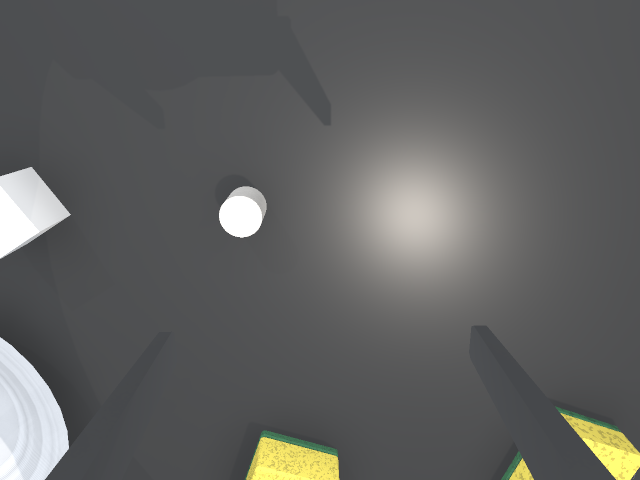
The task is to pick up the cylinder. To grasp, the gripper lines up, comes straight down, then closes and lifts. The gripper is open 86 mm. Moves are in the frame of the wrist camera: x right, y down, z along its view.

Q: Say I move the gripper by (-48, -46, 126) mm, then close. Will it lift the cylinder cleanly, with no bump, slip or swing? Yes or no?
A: No

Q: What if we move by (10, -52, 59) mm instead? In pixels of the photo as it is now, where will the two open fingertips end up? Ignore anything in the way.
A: (242, 188) and (449, 184)

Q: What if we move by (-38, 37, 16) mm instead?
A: (73, 447) and (337, 442)

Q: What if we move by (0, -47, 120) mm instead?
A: (242, 209) and (400, 206)

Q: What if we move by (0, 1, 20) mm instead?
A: (194, 333) and (451, 328)
